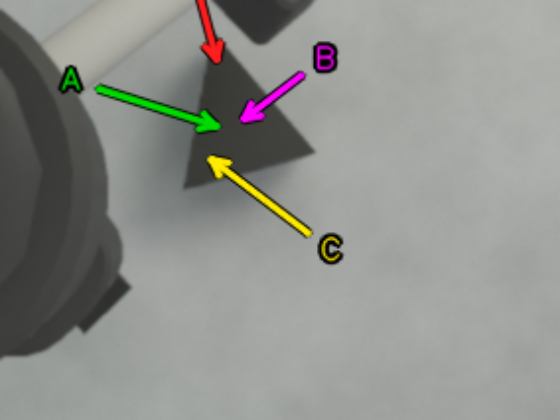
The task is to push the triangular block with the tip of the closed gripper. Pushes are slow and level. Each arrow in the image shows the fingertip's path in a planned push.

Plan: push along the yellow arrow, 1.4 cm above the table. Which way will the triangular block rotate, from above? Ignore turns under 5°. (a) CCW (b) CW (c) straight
b
